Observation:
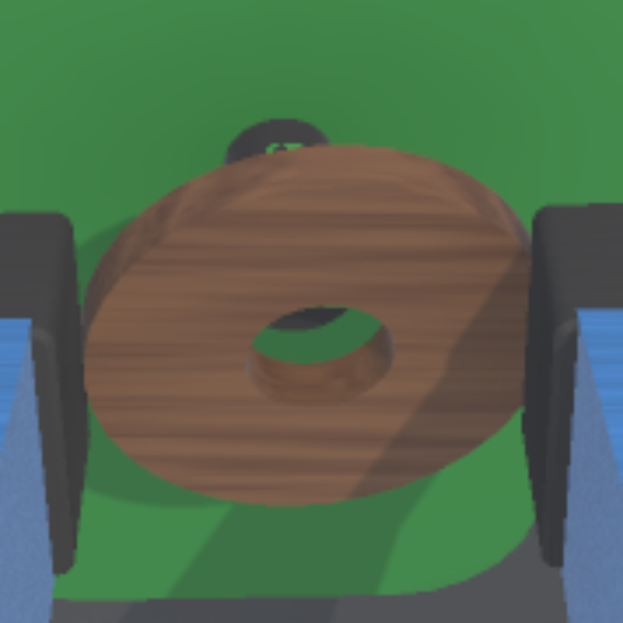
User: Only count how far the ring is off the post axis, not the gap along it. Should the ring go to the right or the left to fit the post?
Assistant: It should go to the left.
